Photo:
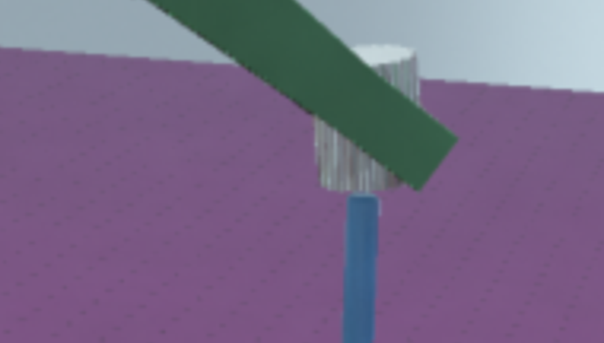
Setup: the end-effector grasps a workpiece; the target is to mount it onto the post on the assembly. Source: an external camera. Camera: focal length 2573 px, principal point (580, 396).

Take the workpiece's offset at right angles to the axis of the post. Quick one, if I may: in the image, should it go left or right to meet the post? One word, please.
left

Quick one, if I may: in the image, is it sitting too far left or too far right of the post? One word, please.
right

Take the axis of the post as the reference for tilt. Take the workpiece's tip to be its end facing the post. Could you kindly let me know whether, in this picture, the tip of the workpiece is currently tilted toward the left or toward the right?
The tip is tilted toward the right.

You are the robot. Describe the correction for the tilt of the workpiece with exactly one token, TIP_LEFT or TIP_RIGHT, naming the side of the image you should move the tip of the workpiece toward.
TIP_LEFT

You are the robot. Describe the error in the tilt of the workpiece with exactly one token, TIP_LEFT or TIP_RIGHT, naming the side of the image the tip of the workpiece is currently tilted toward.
TIP_RIGHT
